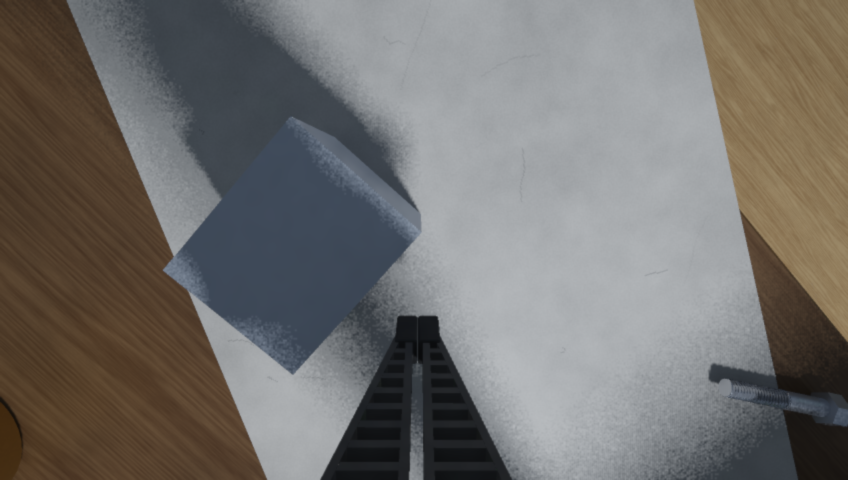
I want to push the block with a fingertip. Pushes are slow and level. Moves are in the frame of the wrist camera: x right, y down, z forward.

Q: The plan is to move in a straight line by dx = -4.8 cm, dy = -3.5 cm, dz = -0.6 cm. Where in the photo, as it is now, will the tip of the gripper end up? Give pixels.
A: (303, 246)

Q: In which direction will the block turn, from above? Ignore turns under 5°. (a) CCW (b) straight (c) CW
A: c
